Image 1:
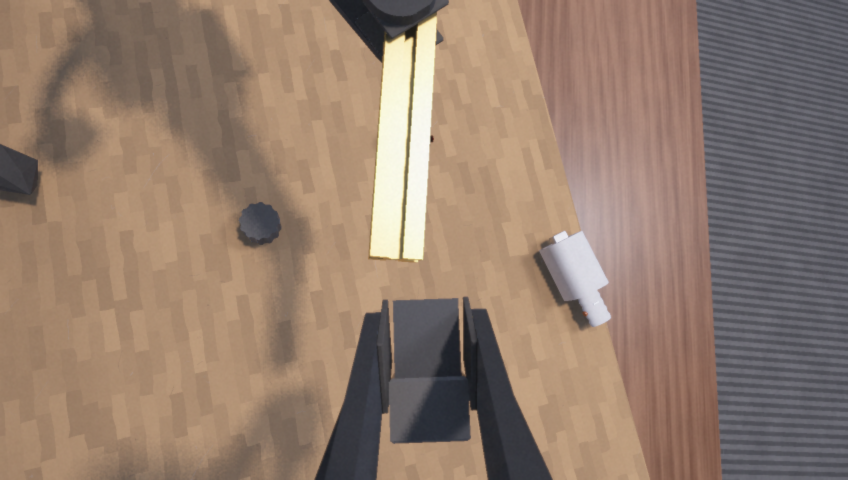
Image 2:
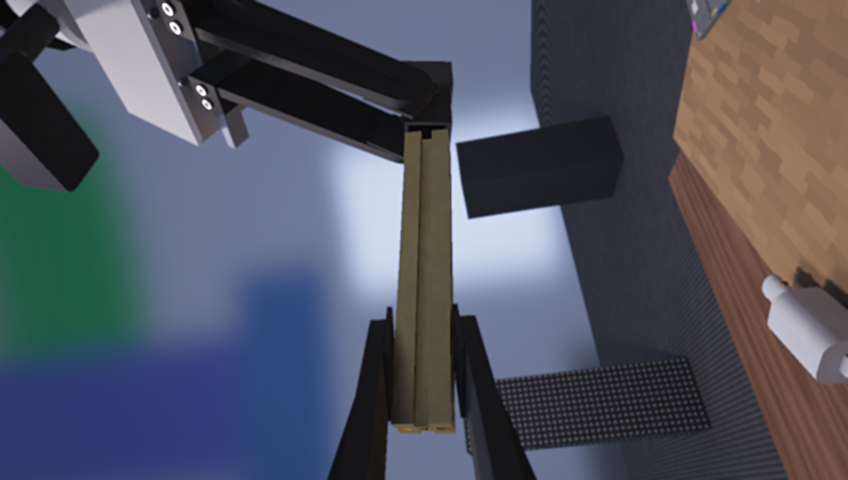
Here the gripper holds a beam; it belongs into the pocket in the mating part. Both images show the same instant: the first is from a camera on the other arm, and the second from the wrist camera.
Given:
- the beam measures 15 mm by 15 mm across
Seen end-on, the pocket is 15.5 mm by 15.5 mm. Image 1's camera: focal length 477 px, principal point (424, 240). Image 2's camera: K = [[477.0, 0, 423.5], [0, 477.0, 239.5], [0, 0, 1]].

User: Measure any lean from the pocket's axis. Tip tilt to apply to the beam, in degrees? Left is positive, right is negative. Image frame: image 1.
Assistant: -5°

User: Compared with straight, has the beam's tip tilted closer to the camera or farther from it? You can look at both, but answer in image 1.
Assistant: Farther from the camera.

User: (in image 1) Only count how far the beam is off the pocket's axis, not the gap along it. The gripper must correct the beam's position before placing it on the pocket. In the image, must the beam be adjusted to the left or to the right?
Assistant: To the right

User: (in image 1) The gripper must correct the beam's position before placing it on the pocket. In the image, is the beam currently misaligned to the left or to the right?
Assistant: To the left
